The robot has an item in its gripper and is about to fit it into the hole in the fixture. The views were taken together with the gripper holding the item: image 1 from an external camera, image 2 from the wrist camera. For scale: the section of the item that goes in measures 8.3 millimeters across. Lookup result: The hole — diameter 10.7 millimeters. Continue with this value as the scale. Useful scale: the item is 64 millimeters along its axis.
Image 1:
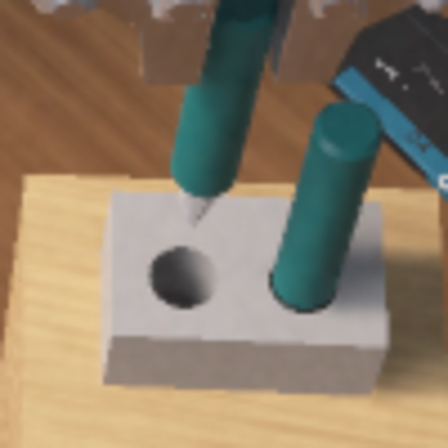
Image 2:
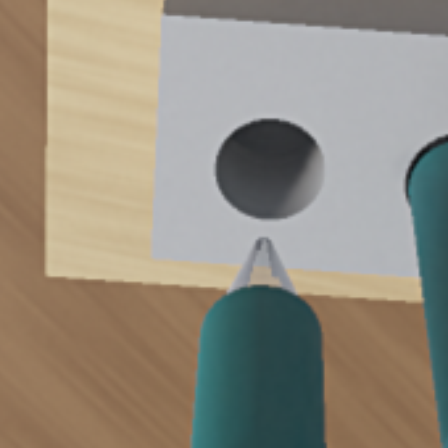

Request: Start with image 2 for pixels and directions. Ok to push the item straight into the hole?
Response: Yes. It's lined up and straight, so guide it straight in.
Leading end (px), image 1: [192, 222]
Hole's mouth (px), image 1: [183, 277]
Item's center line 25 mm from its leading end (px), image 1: [210, 140]
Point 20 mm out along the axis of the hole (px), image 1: [197, 216]
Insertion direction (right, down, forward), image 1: [0.01, 0.49, 0.87]
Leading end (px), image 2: [263, 245]
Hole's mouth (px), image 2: [270, 170]
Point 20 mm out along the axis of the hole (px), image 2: [268, 266]
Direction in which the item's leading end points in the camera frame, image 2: [0.01, -0.55, 0.83]
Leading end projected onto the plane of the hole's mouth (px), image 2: [265, 164]
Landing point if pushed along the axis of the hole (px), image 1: [180, 274]
